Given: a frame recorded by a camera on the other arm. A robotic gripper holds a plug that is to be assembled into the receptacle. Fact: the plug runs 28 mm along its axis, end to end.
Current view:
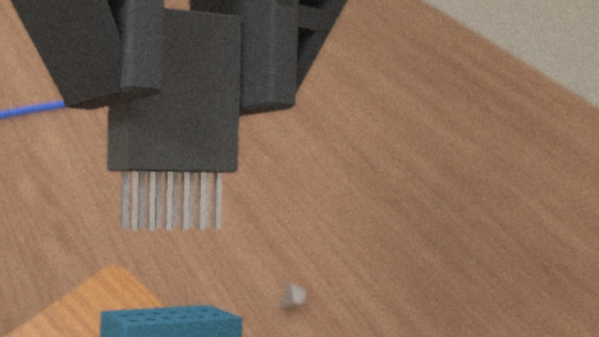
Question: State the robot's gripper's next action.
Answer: It's lined up and straight, so slide it straight in.
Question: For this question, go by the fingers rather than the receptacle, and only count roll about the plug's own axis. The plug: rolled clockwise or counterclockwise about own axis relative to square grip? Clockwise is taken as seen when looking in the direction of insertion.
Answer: clockwise
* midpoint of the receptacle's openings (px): [170, 314]
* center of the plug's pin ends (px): [170, 228]
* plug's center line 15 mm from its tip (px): [172, 117]
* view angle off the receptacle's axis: 76°
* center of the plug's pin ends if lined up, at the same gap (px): [172, 228]
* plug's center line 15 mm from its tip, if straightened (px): [173, 117]
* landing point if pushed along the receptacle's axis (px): [168, 314]
